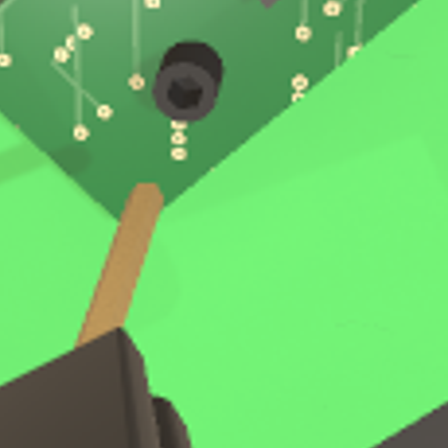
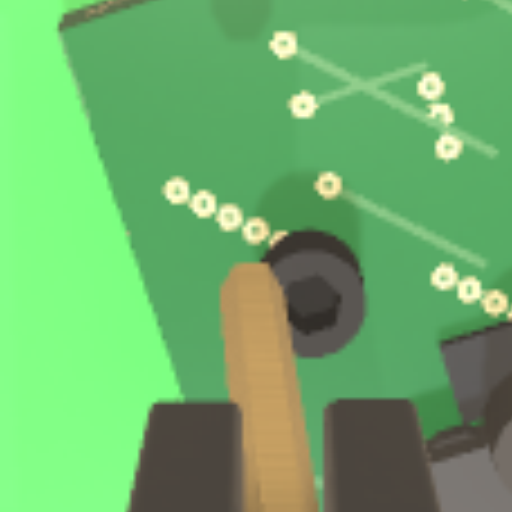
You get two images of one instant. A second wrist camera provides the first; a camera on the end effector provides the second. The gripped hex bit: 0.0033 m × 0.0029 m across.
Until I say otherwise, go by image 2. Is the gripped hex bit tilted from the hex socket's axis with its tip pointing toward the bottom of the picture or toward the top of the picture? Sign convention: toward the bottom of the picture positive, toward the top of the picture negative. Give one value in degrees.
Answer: -1

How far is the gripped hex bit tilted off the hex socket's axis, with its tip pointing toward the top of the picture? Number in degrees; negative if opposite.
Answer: 1

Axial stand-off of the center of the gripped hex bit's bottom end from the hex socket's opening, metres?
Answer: 0.0112 m

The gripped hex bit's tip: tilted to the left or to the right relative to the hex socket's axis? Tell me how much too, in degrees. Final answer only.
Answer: left, 2°

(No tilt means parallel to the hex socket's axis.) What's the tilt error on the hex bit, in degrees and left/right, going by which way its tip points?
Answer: 2° left

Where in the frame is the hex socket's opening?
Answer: [311, 305]

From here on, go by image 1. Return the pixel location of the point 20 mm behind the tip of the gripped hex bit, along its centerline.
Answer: [107, 311]

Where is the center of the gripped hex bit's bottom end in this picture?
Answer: [146, 195]

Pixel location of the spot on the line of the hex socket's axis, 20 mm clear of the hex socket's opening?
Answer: [151, 199]

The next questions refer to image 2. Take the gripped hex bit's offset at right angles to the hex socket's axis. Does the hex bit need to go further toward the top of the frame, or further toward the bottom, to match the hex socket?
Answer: Further toward the bottom

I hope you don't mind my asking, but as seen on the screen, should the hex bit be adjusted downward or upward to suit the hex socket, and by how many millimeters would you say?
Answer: Downward, 3.9 mm

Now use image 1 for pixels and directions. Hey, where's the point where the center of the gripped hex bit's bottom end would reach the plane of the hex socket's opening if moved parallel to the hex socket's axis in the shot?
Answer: [165, 137]

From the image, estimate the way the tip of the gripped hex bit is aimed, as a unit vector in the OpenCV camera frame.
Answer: [0.20, -0.61, 0.76]

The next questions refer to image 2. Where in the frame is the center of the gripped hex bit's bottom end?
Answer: [250, 289]

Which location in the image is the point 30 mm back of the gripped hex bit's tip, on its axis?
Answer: [276, 486]

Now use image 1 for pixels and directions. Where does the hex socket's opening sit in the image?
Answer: [184, 93]

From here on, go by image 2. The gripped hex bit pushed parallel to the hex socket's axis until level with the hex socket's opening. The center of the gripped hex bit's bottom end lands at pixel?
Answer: [250, 237]

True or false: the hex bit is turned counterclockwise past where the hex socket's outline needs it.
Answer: False

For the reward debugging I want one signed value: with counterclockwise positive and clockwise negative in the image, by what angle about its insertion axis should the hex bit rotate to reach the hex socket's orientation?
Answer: 17°

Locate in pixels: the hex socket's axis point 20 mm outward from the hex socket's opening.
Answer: [321, 412]

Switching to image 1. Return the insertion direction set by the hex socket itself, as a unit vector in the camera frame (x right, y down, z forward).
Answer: [0.20, -0.64, 0.74]

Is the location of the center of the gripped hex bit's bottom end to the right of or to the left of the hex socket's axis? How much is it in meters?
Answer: left, 0.0005 m

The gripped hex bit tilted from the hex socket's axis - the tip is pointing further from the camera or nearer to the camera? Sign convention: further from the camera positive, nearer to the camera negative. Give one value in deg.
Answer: 2

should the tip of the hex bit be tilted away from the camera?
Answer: no
